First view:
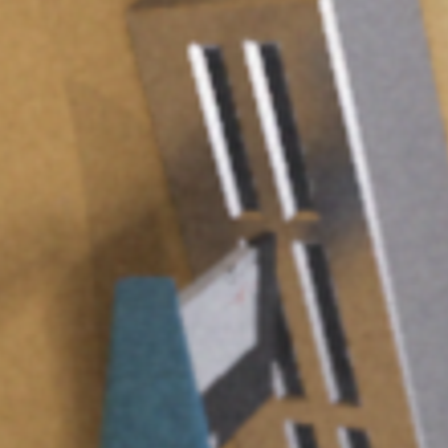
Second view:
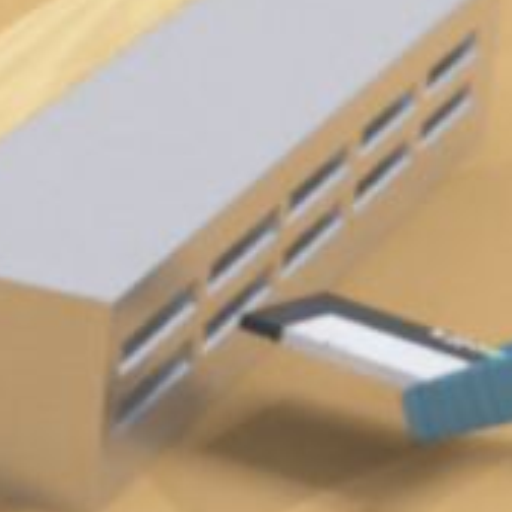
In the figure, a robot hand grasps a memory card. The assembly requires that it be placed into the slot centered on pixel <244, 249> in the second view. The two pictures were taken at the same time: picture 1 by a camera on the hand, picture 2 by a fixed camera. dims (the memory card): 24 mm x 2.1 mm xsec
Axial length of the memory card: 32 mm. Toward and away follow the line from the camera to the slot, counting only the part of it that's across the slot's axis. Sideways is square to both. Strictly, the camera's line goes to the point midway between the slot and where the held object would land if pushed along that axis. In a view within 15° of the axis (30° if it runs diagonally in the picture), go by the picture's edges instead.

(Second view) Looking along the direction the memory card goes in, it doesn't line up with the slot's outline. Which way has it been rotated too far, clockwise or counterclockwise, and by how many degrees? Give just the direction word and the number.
clockwise 10
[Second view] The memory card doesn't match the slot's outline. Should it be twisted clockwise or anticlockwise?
anticlockwise
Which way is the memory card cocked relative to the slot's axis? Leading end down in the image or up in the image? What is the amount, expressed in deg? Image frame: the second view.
7 degrees up
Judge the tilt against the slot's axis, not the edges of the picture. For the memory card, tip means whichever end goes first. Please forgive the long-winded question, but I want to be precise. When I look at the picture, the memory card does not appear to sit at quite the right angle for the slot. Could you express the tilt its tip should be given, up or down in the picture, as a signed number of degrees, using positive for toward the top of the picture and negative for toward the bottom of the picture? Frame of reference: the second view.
-7°
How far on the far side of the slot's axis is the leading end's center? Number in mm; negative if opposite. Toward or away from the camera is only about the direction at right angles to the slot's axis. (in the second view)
-5
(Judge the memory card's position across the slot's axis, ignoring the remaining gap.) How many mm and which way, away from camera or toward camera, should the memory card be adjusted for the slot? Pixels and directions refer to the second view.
5 mm away from the camera.
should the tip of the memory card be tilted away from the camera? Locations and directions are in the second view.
no
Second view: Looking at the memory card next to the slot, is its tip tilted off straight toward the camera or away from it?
Its tip is tilted off away from the camera.
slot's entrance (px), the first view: [328, 326]
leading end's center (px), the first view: [269, 312]
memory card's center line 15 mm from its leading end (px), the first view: [218, 358]
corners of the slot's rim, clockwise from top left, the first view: [299, 247], [321, 247], [357, 403], [335, 401]
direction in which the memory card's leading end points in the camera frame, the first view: [0.56, -0.21, 0.80]
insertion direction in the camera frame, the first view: [0.48, -0.36, 0.80]
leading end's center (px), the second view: [280, 308]
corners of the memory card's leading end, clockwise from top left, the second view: [239, 312], [323, 290], [320, 305], [236, 327]
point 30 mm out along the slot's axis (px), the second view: [460, 294]
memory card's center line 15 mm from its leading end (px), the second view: [381, 343]
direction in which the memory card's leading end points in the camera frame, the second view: [-0.79, -0.34, 0.50]
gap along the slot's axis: 8 mm
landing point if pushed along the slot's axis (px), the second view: [222, 296]
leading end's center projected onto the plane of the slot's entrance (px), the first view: [290, 280]
